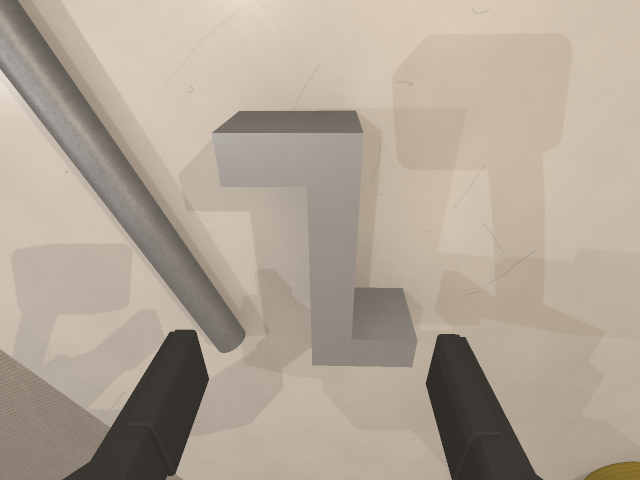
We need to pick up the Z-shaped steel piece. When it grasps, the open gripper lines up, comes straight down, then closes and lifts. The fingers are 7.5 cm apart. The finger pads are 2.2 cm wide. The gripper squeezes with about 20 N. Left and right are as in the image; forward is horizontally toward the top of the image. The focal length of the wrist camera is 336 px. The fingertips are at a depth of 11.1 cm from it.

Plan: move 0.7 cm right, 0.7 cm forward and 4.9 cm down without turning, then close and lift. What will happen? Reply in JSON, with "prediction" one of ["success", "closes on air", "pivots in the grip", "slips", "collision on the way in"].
{"prediction": "success"}

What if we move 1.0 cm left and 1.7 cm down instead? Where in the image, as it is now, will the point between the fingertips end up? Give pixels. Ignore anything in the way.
(290, 319)

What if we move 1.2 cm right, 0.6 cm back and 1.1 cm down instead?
(349, 344)

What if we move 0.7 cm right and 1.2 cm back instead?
(335, 382)
